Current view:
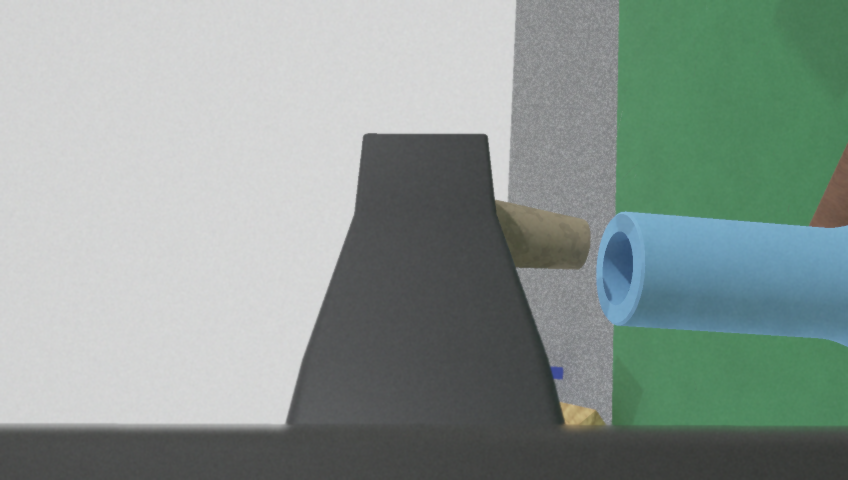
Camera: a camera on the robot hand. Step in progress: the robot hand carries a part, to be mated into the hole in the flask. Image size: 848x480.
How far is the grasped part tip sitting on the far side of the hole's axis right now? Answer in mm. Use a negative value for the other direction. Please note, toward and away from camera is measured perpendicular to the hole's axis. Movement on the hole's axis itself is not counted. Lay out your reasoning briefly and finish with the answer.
Tip at [579, 244], hole at [616, 268]
Gap along the axis ≈ 5.7 mm
Pushed straight in, it lands at [612, 246]
Its miss has a component of 6.4 px farther from the camera
Scale that way ≈ 2.41 px/mm
Offset = 6.4 / 2.41 = 2.7 mm
Answer: 2.7

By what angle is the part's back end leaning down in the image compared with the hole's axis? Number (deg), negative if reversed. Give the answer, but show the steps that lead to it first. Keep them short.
Tip at [579, 244]
10 mm back along its center line: [522, 237]
If it were straight, that would be at [521, 240]
The difference has a component of 2.9 px up in the image
At about 5.99 px/mm, that's 2.9 / 5.99 = 0.5 mm
Its back end leans asin(0.5 / 10) = 3° that way, so its tip points down in the image
Answer: -3

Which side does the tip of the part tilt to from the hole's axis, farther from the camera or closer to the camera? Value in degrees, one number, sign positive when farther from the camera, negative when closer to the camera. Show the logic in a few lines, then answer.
Tip at [579, 244]
10 mm back along its center line: [522, 237]
If it were straight, that would be at [521, 240]
The difference has a component of 1.0 px closer to the camera
At about 1.51 px/mm, that's 1.0 / 1.51 = 0.7 mm
Its back end leans asin(0.7 / 10) = 4° that way, so its tip points farther from the camera
Answer: 4
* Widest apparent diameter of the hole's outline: 74 px
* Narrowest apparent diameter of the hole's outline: 30 px
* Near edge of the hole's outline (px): [632, 270]
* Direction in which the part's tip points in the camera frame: [0.98, 0.12, 0.16]
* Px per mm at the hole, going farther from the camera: 2.5
